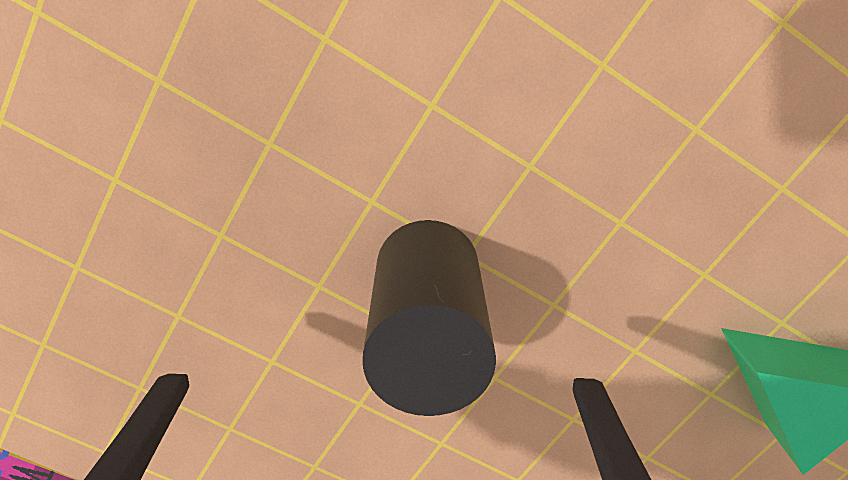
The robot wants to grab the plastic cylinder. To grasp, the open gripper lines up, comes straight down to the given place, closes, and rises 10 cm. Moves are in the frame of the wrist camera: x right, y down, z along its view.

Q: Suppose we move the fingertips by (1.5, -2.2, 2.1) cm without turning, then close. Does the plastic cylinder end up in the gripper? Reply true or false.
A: true

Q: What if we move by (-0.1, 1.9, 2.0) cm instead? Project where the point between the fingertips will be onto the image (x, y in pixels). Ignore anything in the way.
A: (384, 435)

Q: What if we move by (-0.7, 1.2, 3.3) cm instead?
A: (364, 399)

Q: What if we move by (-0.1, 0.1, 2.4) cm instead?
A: (384, 367)

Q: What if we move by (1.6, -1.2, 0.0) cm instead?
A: (449, 329)

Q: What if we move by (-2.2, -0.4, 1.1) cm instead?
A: (294, 357)
